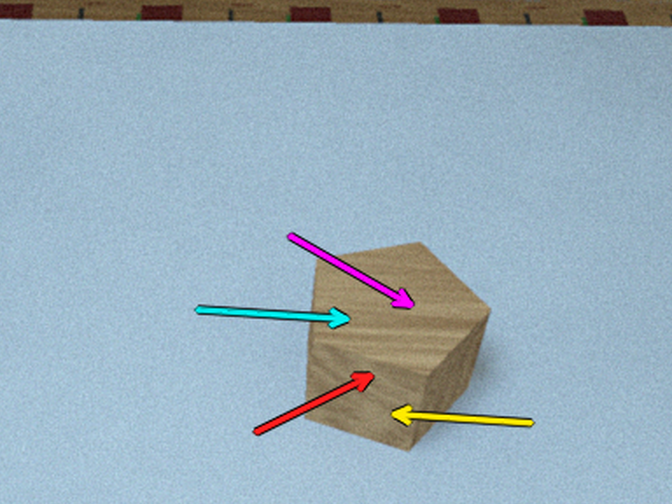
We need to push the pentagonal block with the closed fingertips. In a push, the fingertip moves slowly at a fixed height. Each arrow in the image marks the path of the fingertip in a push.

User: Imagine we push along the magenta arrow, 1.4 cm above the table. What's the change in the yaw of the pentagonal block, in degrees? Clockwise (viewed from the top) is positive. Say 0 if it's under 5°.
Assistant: 28
